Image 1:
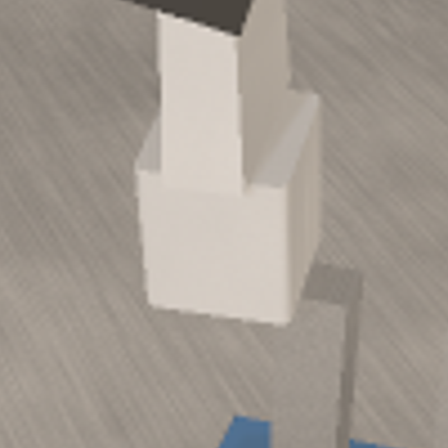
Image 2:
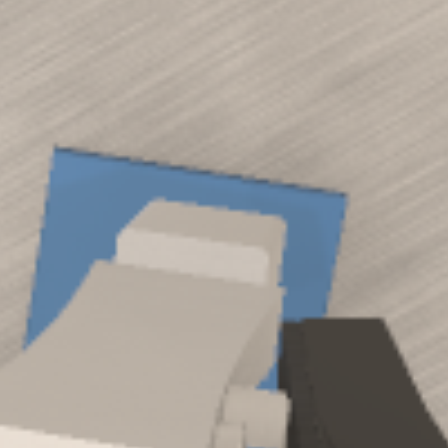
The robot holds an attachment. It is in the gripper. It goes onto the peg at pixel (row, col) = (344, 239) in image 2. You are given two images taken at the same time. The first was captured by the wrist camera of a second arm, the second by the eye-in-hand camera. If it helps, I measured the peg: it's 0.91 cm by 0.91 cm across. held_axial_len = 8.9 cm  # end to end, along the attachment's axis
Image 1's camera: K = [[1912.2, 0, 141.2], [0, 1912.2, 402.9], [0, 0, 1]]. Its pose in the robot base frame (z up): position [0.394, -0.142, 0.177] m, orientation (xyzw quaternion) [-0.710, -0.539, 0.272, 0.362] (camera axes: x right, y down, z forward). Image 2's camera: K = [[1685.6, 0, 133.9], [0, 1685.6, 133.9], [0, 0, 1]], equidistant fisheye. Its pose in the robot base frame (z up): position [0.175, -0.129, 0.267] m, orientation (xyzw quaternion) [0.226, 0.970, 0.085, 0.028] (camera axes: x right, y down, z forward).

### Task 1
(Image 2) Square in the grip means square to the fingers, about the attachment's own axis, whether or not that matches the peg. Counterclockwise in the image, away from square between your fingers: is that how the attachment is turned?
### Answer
No
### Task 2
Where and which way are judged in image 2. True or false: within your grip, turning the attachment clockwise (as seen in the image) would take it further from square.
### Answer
True
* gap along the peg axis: 3.5 mm
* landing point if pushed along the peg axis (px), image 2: [209, 268]
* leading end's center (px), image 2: [210, 275]
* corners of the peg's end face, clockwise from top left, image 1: [298, 259], [364, 271], [346, 306], [279, 293]
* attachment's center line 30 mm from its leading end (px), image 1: [225, 77]
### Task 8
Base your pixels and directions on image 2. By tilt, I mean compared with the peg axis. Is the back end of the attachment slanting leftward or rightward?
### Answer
It slants leftward.
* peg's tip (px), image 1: [322, 282]
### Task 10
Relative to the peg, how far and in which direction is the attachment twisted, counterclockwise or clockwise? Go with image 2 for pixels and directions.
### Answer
It's twisted 3° counterclockwise.
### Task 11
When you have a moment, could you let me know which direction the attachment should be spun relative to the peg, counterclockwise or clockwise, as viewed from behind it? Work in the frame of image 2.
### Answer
Clockwise
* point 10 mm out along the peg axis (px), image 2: [243, 366]
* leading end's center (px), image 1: [235, 268]
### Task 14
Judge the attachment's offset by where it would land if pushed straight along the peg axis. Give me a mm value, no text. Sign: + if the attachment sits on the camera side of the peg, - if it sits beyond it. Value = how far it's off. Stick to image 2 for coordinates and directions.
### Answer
11.5
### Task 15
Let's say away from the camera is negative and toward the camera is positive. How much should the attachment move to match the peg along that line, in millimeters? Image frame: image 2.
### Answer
-11.5 mm
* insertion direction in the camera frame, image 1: [0.00, 0.81, 0.59]
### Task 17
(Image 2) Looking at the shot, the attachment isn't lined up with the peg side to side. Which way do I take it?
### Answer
Right
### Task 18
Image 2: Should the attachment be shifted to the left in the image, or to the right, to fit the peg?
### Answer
It should be shifted to the right.
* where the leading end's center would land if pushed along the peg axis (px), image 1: [234, 291]
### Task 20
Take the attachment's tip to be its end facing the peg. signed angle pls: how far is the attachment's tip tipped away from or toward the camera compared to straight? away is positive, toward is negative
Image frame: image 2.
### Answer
+4°
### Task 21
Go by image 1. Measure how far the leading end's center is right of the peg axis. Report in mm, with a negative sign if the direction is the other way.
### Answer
-11.4
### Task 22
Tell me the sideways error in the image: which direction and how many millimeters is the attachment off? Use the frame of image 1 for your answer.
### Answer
Left, 11.4 mm
